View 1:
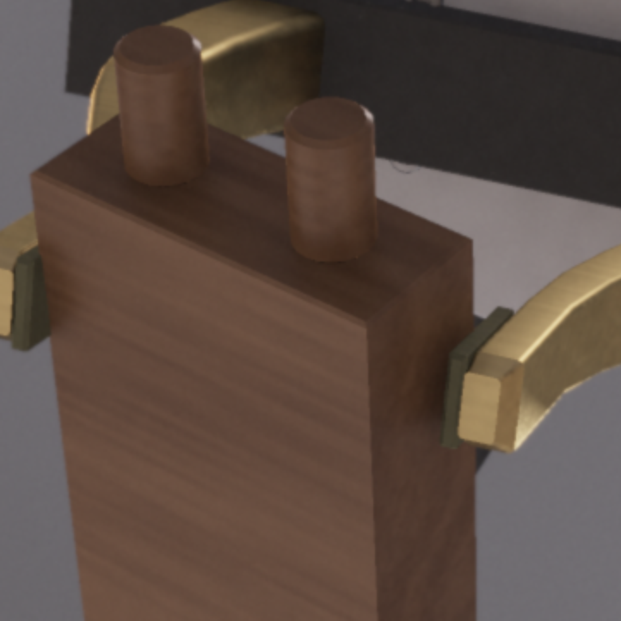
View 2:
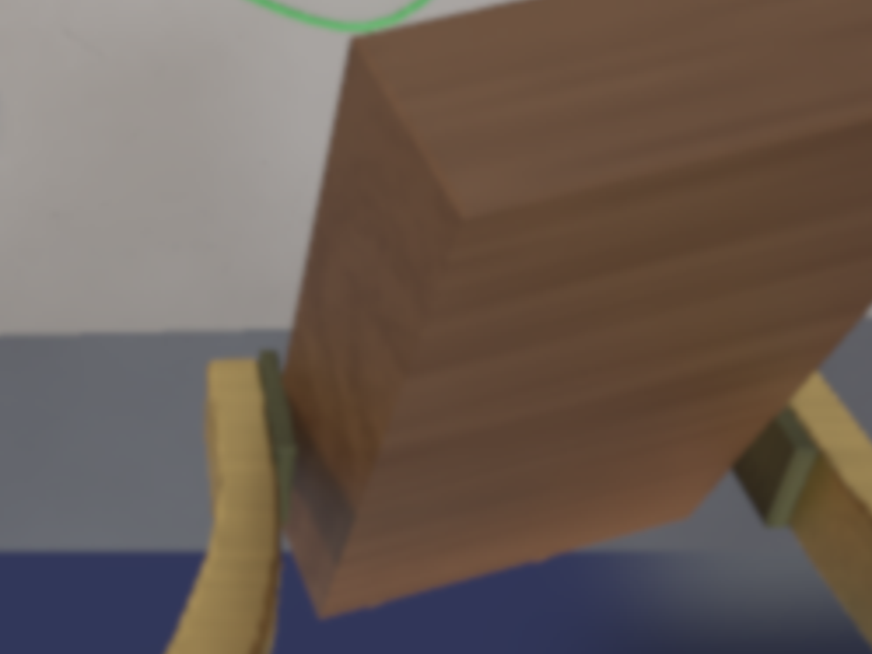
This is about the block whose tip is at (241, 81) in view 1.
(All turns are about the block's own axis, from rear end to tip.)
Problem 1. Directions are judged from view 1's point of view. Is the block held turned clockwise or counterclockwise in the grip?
clockwise
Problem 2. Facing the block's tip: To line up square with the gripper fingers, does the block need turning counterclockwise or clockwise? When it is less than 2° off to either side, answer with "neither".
counterclockwise
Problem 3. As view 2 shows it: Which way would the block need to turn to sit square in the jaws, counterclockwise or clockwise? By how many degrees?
clockwise, 16.1°
